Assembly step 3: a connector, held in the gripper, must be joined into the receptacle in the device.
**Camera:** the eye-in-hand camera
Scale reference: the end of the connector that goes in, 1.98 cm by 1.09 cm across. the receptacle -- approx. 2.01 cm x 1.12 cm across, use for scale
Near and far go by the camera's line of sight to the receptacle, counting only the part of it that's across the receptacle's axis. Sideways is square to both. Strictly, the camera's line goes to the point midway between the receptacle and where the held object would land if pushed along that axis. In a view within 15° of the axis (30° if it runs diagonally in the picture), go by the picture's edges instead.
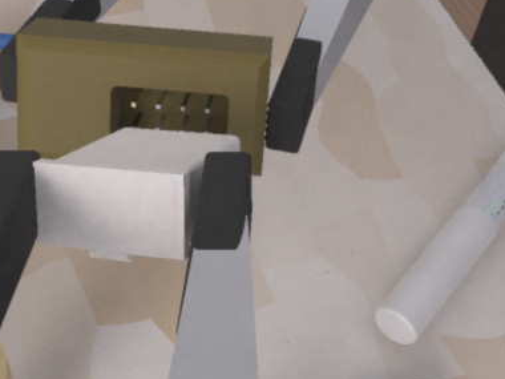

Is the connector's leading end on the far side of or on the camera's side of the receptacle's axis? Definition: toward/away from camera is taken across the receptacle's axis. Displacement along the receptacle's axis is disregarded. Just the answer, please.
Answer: far side

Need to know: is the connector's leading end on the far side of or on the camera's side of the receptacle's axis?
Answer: far side
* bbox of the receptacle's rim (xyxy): [109, 85, 229, 158]
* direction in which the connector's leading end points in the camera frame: [0.28, -0.23, 0.93]

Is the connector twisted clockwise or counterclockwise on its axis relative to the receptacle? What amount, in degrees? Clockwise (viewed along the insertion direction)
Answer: counterclockwise, 5 degrees

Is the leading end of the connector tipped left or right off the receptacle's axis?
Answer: right

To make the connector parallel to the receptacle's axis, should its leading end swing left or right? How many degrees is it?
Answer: left, 16 degrees
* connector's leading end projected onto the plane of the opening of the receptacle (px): (189, 135)
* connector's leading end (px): (180, 165)
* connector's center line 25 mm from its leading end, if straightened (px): (159, 228)
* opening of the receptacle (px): (168, 122)
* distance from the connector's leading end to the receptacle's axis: 4 mm
